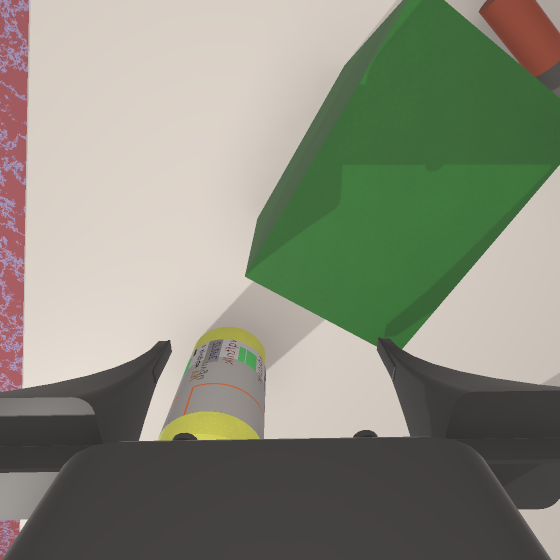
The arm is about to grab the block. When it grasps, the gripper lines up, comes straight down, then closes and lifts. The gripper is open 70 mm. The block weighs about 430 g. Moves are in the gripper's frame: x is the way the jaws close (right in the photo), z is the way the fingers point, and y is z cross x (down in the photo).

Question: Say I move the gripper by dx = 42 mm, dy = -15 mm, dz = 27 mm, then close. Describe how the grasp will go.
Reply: A finger hits the block on the way in.

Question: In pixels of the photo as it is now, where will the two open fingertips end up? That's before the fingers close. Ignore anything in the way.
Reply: [291, 273] and [465, 272]
